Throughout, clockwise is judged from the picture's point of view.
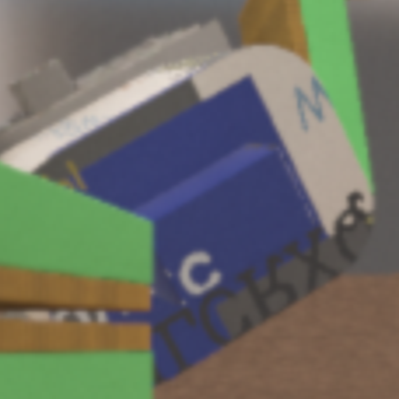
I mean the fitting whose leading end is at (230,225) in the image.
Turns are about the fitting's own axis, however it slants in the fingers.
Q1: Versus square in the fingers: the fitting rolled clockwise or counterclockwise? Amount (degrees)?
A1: 29 degrees counterclockwise
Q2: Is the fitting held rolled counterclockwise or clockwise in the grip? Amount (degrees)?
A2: 29 degrees counterclockwise
